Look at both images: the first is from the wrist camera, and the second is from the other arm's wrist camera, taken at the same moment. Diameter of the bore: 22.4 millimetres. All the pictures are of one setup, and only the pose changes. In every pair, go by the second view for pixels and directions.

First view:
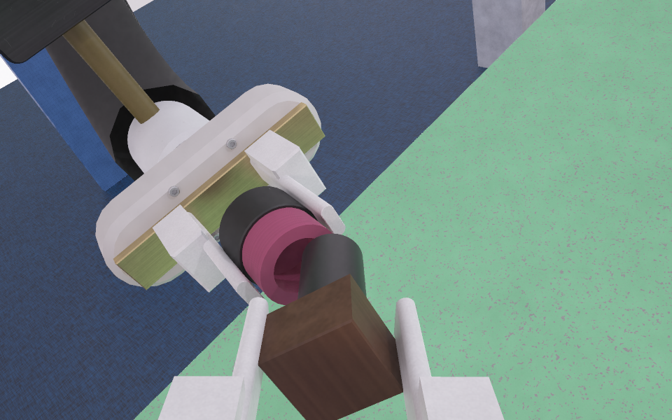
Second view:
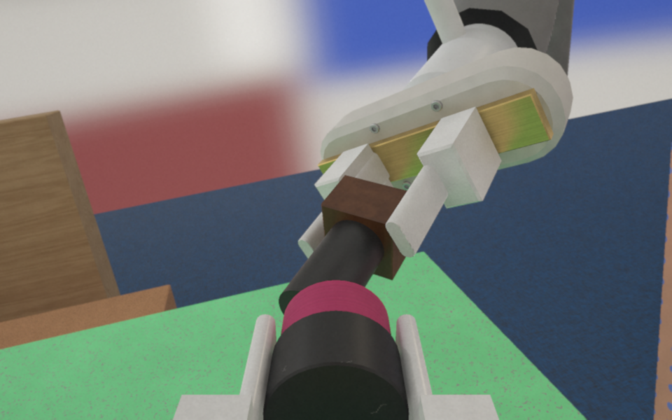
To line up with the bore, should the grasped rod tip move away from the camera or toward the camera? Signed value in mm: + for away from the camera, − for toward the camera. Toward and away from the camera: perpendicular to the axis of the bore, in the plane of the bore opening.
-2.1
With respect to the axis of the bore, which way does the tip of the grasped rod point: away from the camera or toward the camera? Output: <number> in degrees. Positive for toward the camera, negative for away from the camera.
-18
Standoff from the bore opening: 7.1 mm

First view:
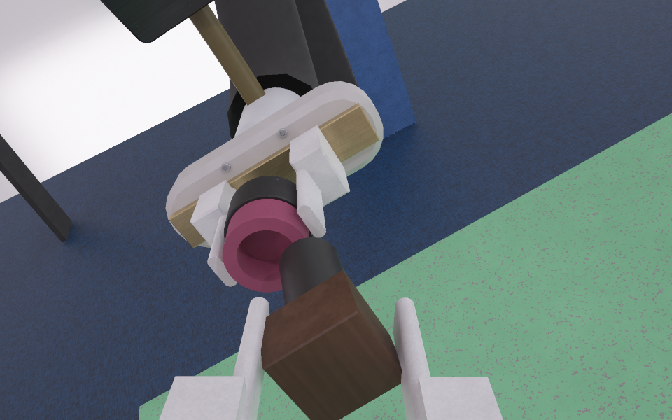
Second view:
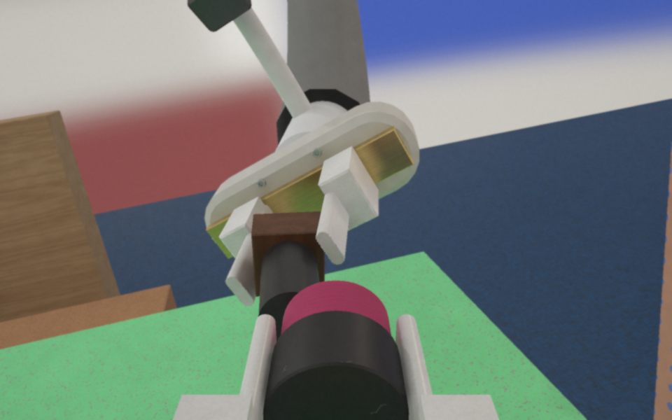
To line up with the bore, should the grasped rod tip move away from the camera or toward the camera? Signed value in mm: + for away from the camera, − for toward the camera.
-7.2
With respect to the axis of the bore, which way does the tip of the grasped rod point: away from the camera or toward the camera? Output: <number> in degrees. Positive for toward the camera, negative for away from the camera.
2
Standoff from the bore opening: 10.6 mm

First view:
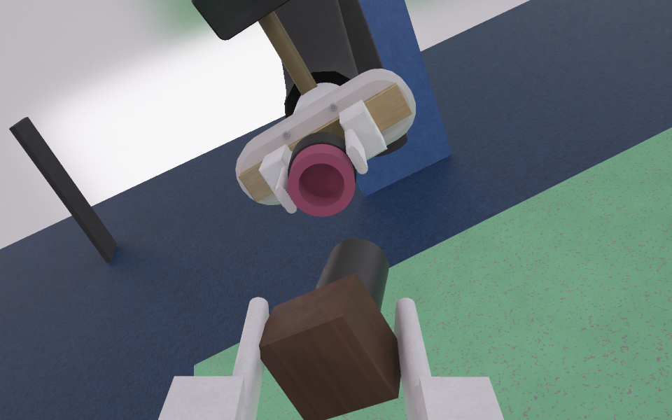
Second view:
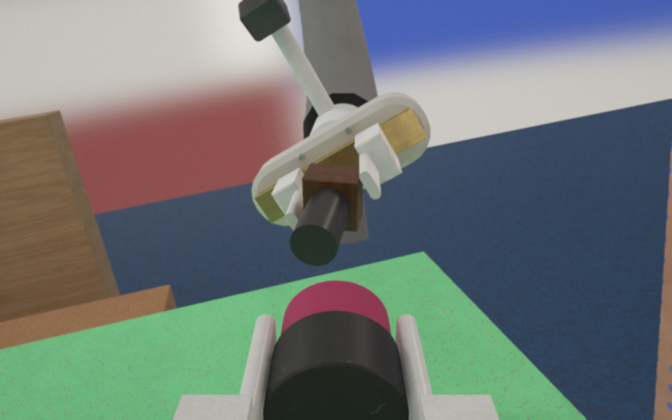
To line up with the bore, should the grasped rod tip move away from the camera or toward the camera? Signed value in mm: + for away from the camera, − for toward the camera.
-12.6
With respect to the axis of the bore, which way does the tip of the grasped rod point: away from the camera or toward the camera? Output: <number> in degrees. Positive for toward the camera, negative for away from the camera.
-5
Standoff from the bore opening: 72.2 mm

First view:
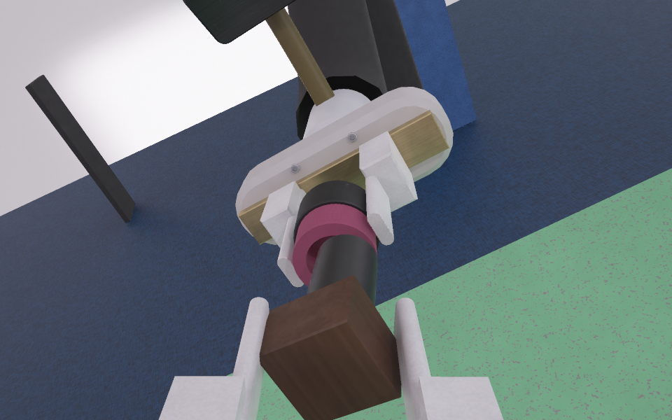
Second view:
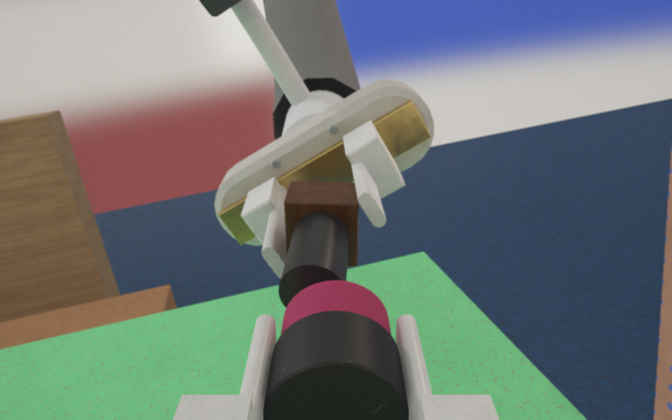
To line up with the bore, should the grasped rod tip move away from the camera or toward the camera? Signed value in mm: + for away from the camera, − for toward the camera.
3.6
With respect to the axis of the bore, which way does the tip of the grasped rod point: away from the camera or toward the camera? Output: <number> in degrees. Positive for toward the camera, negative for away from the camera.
-3
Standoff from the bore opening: 11.7 mm

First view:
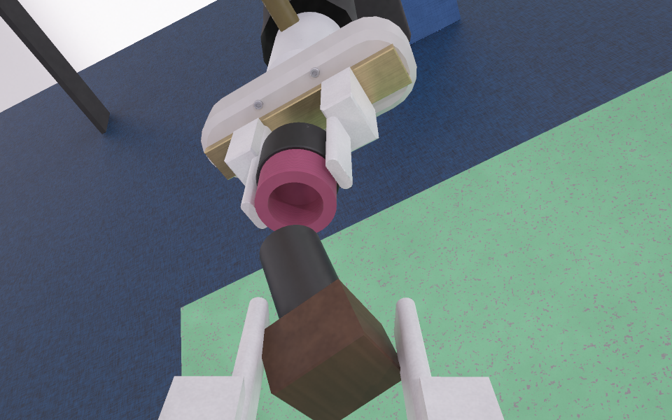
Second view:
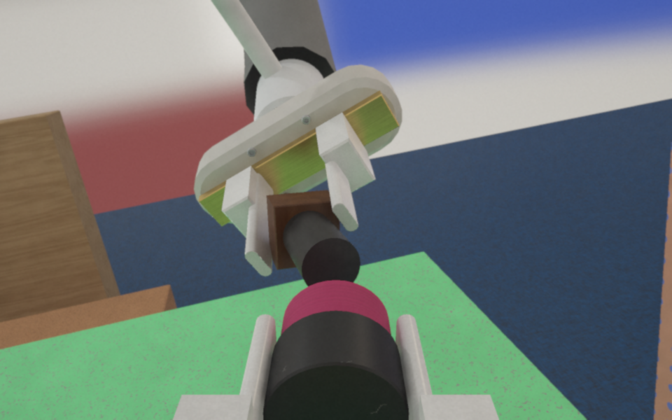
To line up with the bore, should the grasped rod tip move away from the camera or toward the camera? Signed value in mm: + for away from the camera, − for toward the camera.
2.6
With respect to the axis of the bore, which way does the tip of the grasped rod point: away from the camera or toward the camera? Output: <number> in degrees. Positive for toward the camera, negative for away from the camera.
9
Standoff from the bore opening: 30.0 mm
